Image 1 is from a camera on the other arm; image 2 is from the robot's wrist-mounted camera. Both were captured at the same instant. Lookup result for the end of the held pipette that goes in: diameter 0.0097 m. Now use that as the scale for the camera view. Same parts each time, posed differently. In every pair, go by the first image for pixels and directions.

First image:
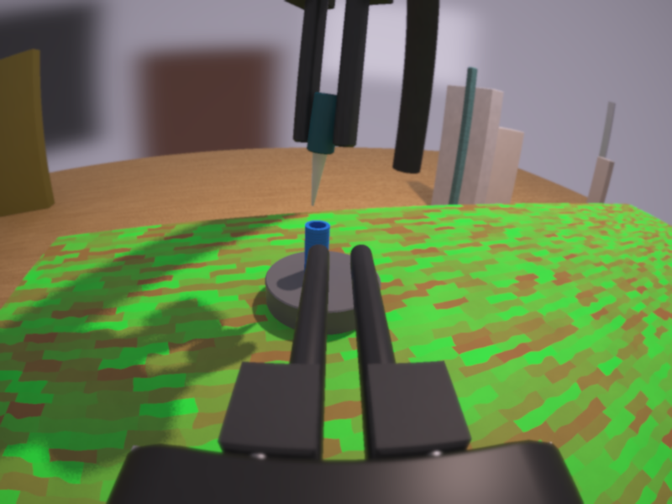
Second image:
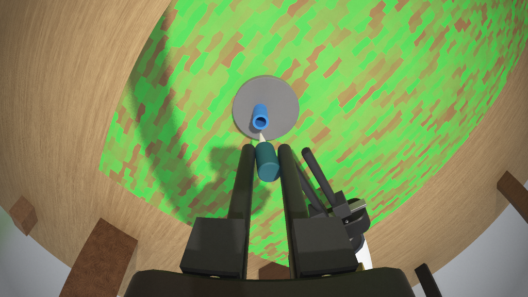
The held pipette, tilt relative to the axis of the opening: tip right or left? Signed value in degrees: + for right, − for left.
-5
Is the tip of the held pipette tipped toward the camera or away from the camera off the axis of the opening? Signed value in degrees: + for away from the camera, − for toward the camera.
0
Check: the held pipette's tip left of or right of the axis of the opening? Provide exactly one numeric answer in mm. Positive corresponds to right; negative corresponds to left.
-3.9
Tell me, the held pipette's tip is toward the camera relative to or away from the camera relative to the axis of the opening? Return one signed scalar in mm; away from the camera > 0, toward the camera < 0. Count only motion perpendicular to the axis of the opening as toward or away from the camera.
-5.2
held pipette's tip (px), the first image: [312, 205]
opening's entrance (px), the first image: [317, 224]
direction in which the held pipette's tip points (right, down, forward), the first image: [-0.15, 0.88, 0.44]

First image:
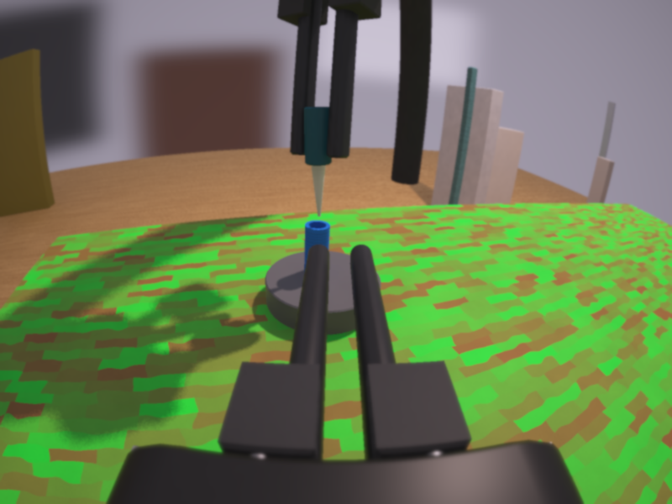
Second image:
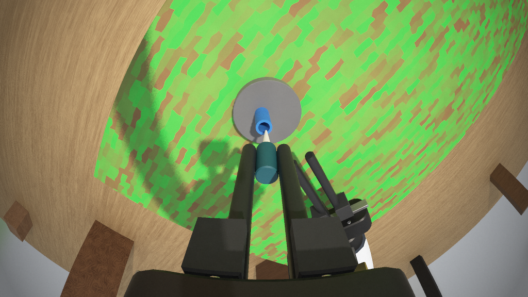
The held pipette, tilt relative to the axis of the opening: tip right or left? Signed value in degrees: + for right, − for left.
3
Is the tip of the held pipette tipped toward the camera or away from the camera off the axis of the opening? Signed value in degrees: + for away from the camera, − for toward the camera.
-2
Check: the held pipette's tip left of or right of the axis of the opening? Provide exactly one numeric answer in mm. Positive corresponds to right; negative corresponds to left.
0.9
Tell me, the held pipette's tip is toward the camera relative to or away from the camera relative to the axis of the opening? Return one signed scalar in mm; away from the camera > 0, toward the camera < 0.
-1.4
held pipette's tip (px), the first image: [319, 216]
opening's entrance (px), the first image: [317, 224]
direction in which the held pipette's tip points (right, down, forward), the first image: [0.00, 0.91, 0.42]

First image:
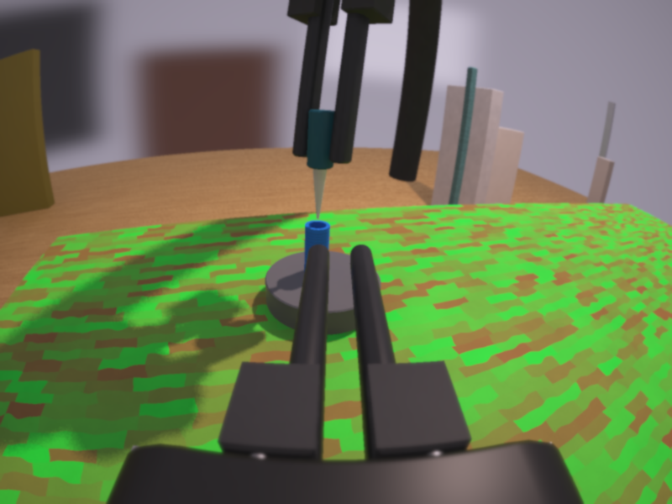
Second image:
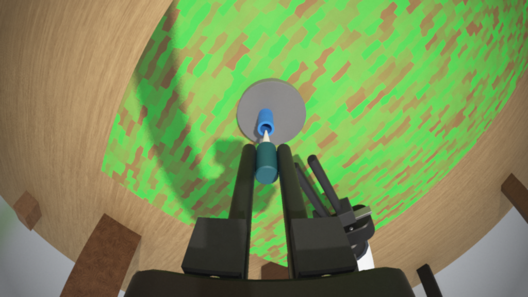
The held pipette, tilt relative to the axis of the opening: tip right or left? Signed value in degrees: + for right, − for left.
0
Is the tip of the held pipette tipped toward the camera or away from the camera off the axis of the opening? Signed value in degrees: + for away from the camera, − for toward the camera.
0
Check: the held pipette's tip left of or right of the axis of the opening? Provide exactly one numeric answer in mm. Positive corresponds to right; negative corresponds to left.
0.0
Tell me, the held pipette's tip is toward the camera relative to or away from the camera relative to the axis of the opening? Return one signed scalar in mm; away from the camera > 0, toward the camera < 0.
0.0
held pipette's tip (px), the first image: [317, 218]
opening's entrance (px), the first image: [317, 224]
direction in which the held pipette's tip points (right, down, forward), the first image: [-0.06, 0.89, 0.45]

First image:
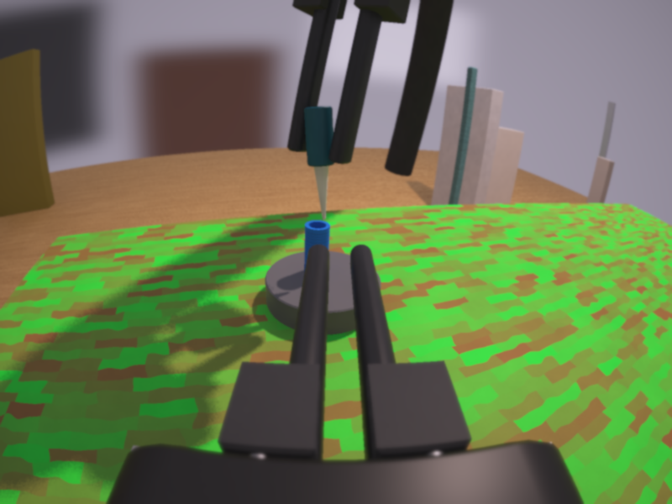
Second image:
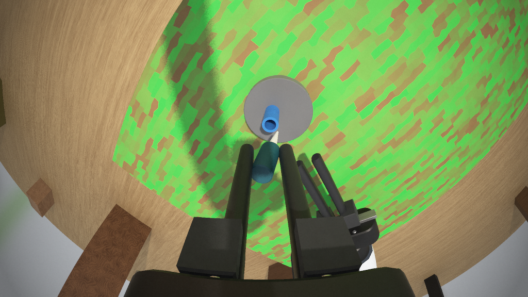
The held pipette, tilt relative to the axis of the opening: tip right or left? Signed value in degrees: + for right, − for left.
6
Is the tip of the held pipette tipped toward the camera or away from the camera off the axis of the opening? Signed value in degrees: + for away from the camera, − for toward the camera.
-5
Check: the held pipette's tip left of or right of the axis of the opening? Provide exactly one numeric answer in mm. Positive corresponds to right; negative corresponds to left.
4.3
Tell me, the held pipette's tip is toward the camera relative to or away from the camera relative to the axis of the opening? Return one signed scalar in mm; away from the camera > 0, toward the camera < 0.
-7.9
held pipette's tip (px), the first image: [324, 219]
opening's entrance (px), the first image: [317, 224]
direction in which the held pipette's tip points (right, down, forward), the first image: [0.04, 0.92, 0.38]

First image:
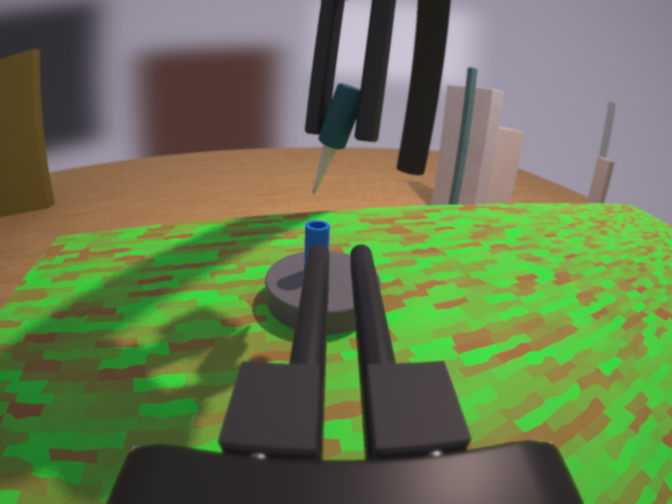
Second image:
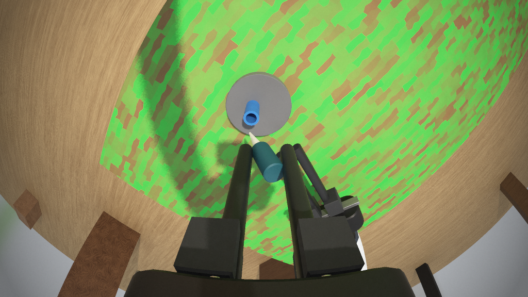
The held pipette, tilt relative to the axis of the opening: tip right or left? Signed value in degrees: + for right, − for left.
-16
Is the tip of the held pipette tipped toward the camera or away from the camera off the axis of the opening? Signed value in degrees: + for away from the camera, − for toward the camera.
9
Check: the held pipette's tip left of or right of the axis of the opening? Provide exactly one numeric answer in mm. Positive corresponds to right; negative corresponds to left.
-3.8
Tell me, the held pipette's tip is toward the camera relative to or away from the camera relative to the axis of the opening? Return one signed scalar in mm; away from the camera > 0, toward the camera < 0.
-5.1
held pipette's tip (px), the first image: [313, 194]
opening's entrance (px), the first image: [317, 224]
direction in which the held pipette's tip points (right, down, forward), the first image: [-0.33, 0.77, 0.54]
